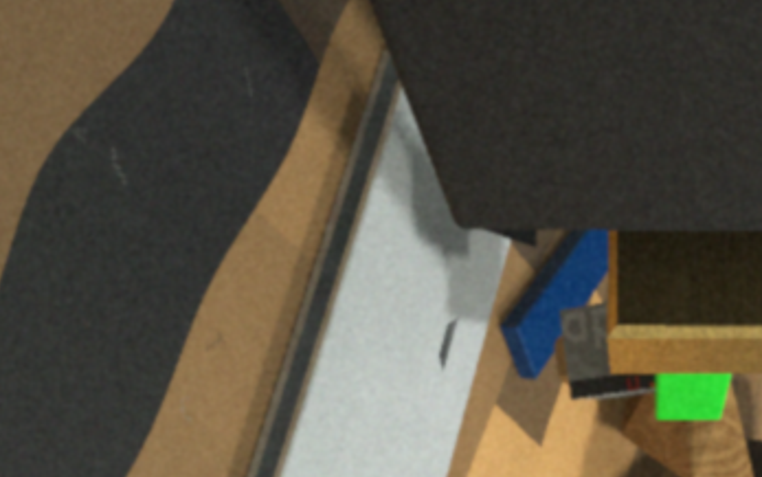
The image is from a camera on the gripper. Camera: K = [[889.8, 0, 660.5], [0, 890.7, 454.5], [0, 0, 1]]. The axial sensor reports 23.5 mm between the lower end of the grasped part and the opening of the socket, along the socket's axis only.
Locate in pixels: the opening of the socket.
[447, 342]
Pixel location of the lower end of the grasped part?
[557, 360]
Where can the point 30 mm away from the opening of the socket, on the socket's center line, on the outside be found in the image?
[577, 354]
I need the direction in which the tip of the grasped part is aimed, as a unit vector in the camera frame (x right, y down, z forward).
[-0.94, 0.10, 0.34]
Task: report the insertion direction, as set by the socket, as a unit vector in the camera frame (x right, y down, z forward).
[-0.92, -0.12, 0.38]
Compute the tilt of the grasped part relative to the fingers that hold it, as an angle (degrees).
68°
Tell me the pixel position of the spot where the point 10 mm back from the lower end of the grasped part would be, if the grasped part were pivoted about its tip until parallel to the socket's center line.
[602, 365]
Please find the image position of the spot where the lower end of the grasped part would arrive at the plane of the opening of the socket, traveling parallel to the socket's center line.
[458, 350]
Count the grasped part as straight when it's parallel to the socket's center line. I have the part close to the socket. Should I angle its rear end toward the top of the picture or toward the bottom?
Bottom
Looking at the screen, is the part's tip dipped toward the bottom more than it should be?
Yes
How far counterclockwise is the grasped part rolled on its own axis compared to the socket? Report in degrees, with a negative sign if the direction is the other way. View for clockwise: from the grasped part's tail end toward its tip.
19
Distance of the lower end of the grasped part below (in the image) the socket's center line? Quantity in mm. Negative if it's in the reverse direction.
1.6
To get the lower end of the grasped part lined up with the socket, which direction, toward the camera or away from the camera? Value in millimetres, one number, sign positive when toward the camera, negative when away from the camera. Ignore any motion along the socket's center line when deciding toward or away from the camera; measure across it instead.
4.0
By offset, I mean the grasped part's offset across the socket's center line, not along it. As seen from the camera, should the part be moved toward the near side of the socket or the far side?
near
